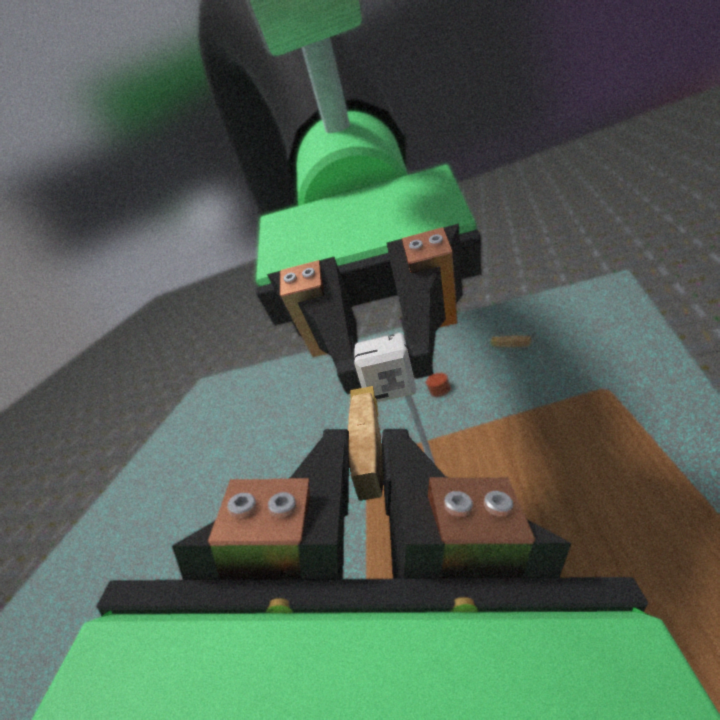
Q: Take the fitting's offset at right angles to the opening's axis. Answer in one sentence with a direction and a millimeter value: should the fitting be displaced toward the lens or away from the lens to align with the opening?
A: It should be displaced 4 mm toward the lens.
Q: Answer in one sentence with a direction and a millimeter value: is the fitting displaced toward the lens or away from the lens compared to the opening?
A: It is displaced 4 mm away from the lens.
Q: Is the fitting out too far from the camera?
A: Yes
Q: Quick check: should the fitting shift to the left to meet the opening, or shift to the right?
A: It should shift to the right.
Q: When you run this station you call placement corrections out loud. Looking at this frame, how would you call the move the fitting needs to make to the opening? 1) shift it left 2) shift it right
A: 2
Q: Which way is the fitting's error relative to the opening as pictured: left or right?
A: Left
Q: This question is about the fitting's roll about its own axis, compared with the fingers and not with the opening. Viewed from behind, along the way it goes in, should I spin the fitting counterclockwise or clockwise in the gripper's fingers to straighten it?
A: clockwise
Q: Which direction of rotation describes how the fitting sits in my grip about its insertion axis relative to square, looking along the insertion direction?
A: Counterclockwise
